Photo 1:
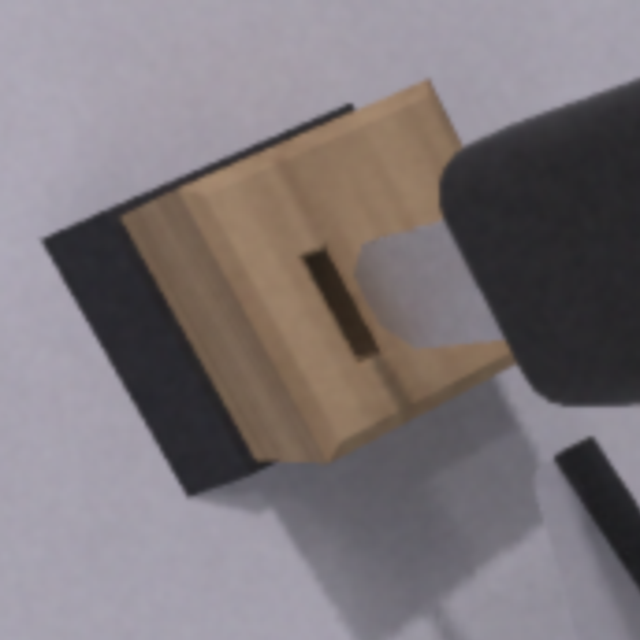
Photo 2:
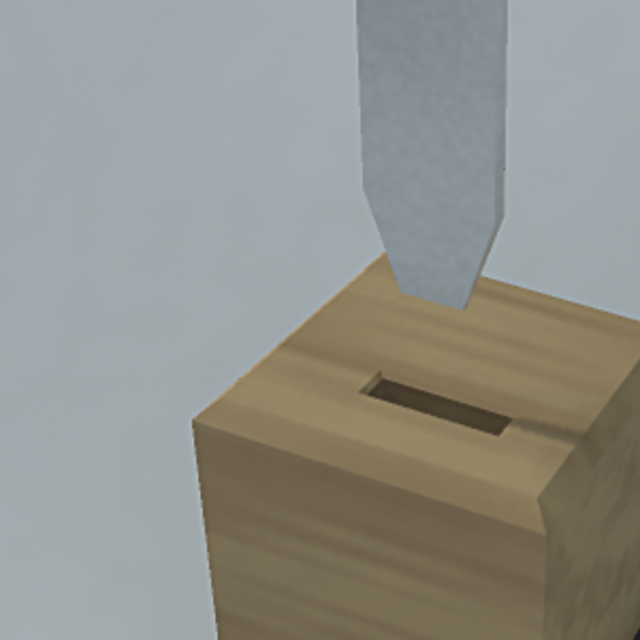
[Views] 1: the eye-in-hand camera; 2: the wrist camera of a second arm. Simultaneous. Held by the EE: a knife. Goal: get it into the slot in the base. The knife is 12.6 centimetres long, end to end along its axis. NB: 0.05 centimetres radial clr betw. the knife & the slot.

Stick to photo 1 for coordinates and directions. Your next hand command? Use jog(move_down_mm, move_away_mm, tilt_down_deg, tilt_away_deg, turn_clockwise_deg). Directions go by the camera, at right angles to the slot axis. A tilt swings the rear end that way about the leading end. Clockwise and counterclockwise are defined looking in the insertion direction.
jog(0.2, 0.2, 0, 0, 0)
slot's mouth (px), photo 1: (343, 305)
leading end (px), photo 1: (369, 298)
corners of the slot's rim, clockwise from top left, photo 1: (303, 258), (326, 247), (382, 352), (360, 363)
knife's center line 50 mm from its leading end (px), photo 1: (576, 260)
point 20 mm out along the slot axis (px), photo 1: (407, 293)
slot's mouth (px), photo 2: (439, 402)
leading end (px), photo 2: (434, 299)
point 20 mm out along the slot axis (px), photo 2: (436, 169)
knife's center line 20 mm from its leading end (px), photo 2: (431, 43)
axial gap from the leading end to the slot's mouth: 9.4 mm
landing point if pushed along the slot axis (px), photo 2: (435, 403)
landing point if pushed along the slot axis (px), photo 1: (341, 304)
